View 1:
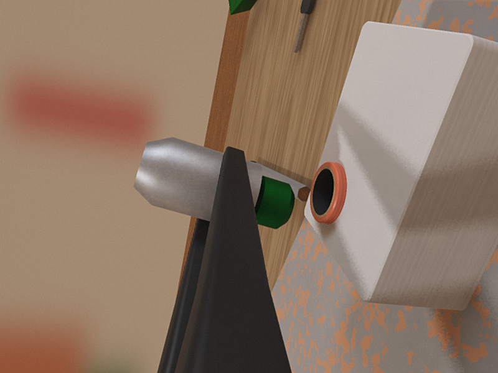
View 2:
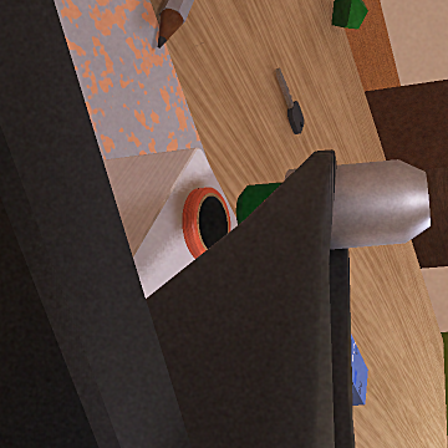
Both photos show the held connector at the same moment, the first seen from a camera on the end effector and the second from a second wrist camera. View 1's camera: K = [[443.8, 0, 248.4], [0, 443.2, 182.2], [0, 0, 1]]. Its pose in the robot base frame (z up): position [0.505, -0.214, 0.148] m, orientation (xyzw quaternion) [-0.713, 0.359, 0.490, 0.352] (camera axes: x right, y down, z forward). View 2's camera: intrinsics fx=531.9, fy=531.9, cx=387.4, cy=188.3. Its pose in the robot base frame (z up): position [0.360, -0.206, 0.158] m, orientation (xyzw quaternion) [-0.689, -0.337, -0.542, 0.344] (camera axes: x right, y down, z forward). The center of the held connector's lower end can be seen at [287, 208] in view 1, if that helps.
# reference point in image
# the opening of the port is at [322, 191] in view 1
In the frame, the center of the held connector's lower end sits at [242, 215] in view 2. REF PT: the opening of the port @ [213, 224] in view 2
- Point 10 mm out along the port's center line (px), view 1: [296, 187]
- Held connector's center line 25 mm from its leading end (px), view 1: [217, 187]
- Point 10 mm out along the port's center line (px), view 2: [245, 220]
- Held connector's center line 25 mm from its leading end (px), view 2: [333, 207]
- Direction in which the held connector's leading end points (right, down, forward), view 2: [-1.00, 0.09, 0.03]
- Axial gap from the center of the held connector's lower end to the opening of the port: 12.9 mm
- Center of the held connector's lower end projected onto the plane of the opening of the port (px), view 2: [199, 219]
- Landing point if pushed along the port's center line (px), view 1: [322, 213]
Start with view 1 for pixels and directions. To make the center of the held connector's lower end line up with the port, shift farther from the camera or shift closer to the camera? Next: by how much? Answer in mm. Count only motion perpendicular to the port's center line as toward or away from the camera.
2.1 mm farther
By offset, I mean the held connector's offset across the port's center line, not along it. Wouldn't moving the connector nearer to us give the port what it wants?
No
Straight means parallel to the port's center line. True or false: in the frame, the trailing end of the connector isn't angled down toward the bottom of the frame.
True
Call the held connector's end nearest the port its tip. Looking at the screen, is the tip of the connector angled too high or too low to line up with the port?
Too low
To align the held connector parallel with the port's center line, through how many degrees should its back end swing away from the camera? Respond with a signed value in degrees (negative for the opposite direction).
-3
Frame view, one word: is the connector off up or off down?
down
